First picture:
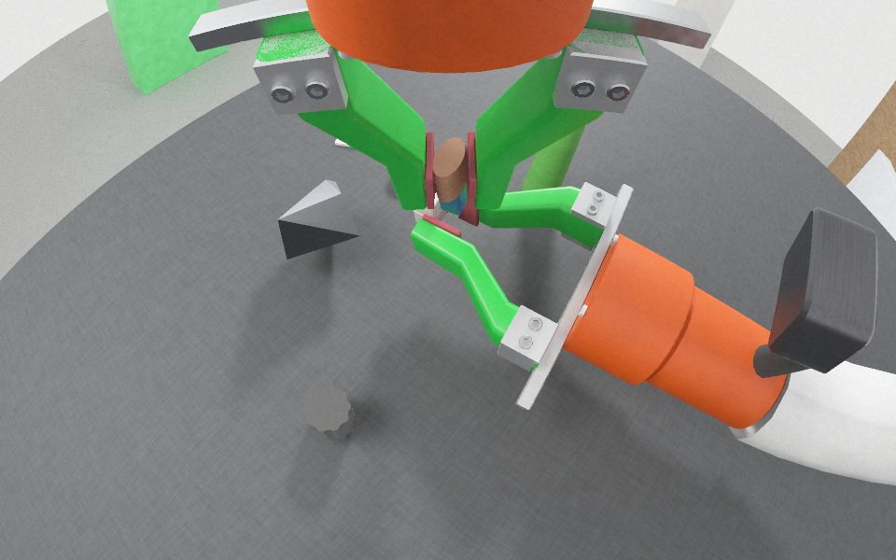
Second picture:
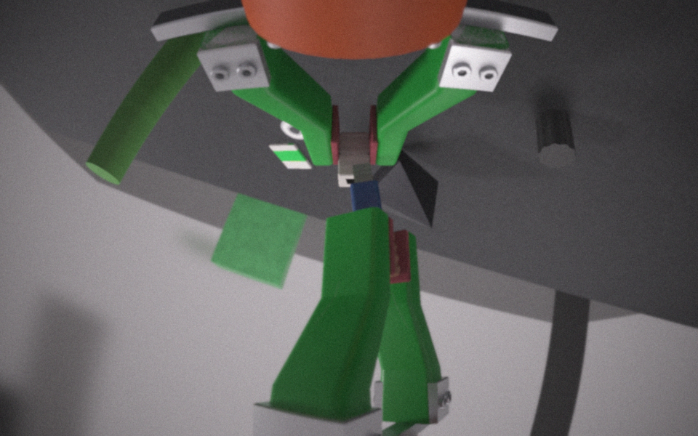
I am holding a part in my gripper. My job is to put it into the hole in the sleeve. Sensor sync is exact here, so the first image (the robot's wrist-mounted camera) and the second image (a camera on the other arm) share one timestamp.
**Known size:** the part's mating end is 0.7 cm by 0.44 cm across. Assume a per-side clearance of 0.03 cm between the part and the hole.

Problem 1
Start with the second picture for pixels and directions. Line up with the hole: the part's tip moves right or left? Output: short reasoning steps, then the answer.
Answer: Tip at (361, 166), hole at (354, 181)
Gap along the axis ≈ 1.2 mm
Pushed straight in, it lands at (361, 163)
Its miss has a component of 7.5 px right
Scale that way ≈ 2.43 px/mm
Offset = 7.5 / 2.43 = 3.1 mm
Answer: left
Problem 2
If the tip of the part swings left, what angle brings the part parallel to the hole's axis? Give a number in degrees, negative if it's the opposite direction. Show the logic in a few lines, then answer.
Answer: Tip at (361, 166)
10 mm back along its center line: (364, 189)
If it were straight, that would be at (362, 189)
The difference has a component of 2.8 px right
At about 2.67 px/mm, that's 2.8 / 2.67 = 1.0 mm
Its back end leans asin(1.0 / 10) = 6° that way, so its tip points left
Answer: -6
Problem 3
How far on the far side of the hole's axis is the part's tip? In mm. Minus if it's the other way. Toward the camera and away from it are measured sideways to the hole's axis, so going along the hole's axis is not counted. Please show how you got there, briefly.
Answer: The second picture: tip at (361, 166), hole at (354, 181)
The first picture: tip at (455, 210), hole at (429, 191)
Let g be the gap along the axis, d the offset away from the second picture's camera, and s the offset to the right in the second picture
s ≈ 3.1 mm
In the second picture it looks -5.9 mm out along the axis: 0.88 g + 0.48 d - 0.01 s = -5.9
In the first picture it looks 9.9 mm across the axis (right is positive): -0.81 d - 0.58 s = 9.9
Solving: g = 1.2 mm, d = -14.4 mm
Answer: -14.4
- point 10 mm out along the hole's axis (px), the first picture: (428, 179)
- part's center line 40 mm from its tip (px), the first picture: (449, 162)
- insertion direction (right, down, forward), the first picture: [-0.01, 0.32, 0.95]
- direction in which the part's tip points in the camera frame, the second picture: [-0.10, -0.92, 0.38]
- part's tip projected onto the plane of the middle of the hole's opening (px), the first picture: (455, 211)
